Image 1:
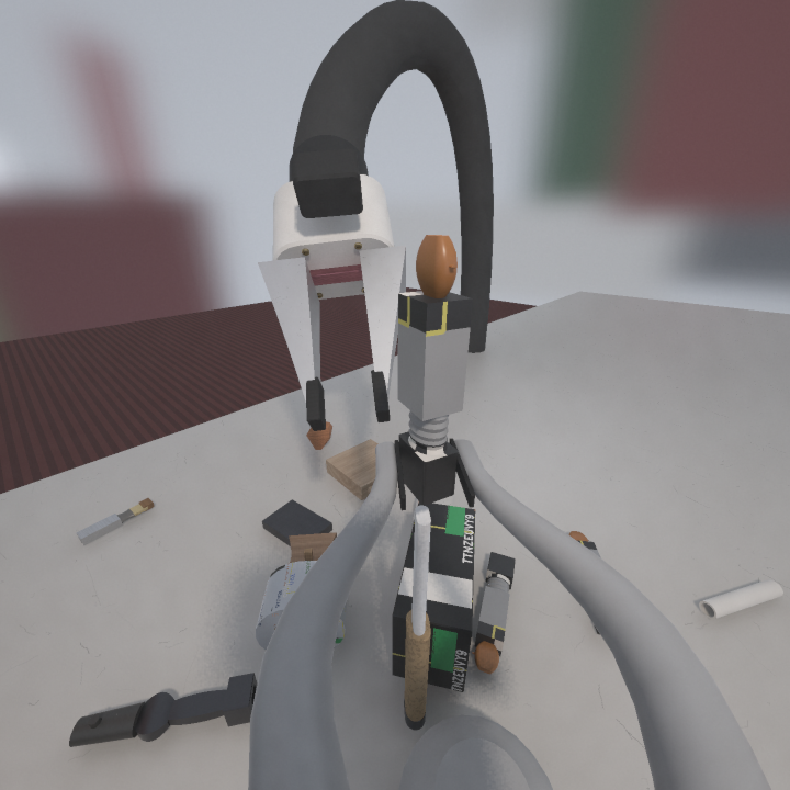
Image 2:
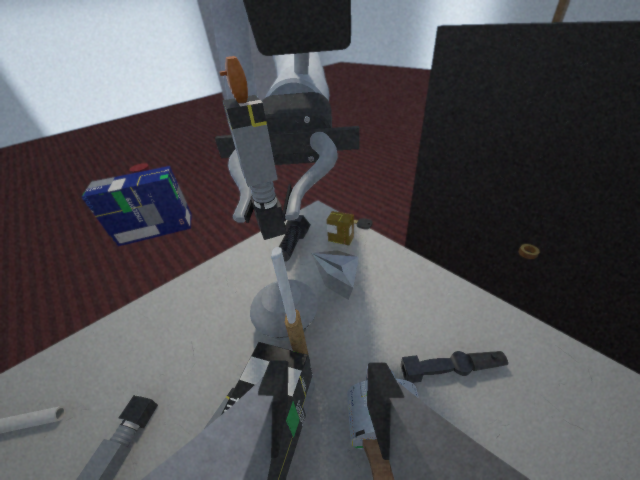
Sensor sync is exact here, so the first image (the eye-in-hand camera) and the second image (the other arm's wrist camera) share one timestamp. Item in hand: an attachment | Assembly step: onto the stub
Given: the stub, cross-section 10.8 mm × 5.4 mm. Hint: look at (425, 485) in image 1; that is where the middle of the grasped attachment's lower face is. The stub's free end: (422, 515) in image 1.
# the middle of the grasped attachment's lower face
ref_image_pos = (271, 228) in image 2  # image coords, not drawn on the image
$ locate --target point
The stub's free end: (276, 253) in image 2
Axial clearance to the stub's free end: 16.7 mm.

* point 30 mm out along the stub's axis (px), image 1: (425, 449)
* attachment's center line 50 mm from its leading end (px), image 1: (431, 353)
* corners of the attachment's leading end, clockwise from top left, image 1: (397, 475), (427, 466), (455, 495), (422, 506)
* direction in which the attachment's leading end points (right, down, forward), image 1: [0.00, 0.90, 0.43]
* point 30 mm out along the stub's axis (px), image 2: (266, 211)
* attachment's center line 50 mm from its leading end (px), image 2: (251, 141)
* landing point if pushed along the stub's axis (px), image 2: (277, 249)
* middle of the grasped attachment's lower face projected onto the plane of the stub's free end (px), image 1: (423, 520)
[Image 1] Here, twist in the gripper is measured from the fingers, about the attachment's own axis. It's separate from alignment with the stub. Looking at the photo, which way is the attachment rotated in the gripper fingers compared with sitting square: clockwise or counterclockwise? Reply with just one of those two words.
counterclockwise
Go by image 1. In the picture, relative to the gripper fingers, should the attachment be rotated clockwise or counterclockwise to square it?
It should be rotated clockwise.
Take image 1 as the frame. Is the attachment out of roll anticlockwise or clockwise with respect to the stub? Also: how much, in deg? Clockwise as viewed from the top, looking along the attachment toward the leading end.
anticlockwise, 23°
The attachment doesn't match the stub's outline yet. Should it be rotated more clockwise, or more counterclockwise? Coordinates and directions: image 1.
It should be rotated more clockwise.
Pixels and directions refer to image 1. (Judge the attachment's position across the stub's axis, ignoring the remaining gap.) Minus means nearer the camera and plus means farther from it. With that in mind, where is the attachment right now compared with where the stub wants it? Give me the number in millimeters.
-2.7 mm
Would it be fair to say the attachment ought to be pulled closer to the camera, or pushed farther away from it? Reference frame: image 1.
pushed
